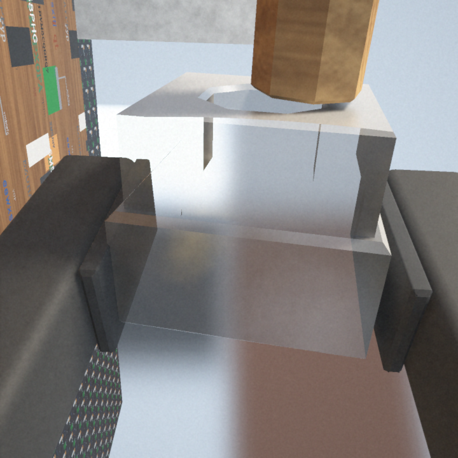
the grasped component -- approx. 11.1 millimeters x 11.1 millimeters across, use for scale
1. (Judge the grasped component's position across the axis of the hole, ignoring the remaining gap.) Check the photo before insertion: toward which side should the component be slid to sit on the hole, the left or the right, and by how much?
The left, 4 mm

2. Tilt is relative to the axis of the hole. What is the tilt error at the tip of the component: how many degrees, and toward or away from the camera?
2° away from the camera

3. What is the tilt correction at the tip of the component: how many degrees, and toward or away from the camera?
2° toward the camera
